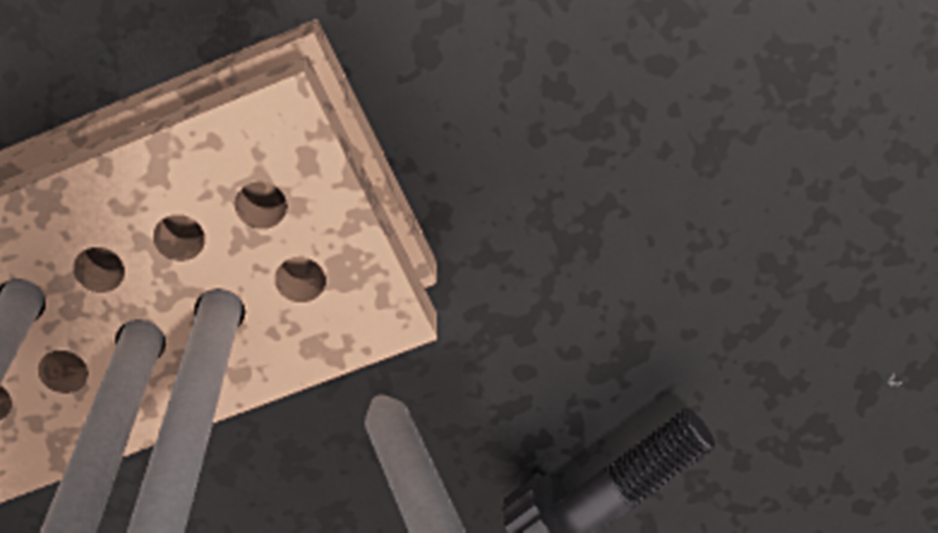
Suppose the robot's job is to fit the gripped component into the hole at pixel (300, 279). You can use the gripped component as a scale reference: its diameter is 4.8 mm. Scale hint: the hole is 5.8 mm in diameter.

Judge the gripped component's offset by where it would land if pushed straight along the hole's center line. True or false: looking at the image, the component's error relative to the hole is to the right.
True

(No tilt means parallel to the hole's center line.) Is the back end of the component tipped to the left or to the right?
right

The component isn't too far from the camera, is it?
Yes, it is.

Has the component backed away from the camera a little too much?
Yes

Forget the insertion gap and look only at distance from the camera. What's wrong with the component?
Too far from the camera.

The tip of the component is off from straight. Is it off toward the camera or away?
away
